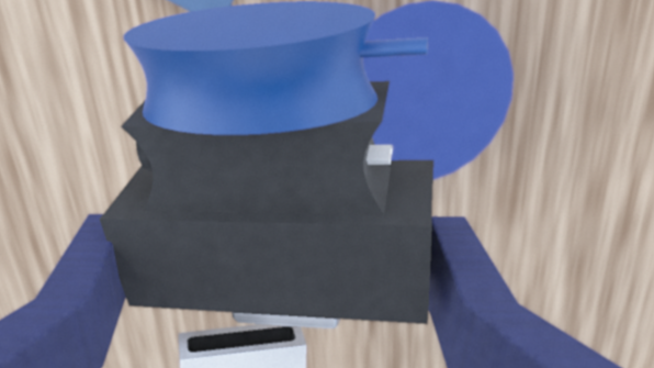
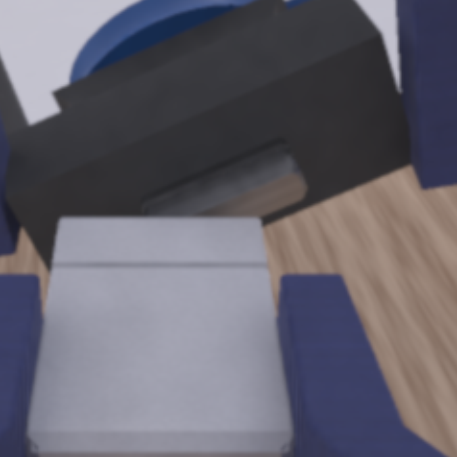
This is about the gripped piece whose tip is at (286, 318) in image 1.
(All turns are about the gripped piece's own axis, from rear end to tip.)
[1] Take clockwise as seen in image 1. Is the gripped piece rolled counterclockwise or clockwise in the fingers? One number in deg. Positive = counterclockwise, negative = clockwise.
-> -12.1

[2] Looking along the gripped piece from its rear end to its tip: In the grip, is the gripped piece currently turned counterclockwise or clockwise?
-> Clockwise

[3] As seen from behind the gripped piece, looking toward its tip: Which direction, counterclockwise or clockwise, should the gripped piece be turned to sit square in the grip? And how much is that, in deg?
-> Counterclockwise, 12.1°
